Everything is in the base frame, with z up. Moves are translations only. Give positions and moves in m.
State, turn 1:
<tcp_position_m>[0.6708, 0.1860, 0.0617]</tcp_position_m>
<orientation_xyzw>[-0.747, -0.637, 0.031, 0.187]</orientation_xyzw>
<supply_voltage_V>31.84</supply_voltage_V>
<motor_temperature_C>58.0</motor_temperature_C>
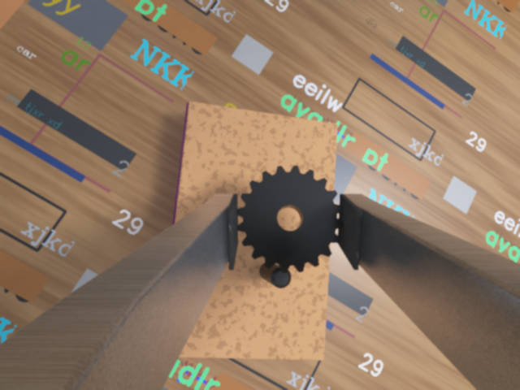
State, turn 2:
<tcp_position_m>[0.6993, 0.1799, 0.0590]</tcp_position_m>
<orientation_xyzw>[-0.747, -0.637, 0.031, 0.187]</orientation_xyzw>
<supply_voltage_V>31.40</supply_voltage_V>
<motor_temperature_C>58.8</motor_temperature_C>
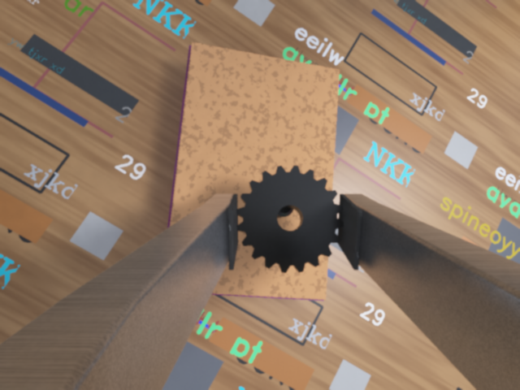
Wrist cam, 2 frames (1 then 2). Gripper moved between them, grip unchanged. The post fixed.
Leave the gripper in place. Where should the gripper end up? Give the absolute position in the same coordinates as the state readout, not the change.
[0.6993, 0.1799, 0.0590]
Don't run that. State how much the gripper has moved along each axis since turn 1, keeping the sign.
[0.0285, -0.0061, -0.0027]
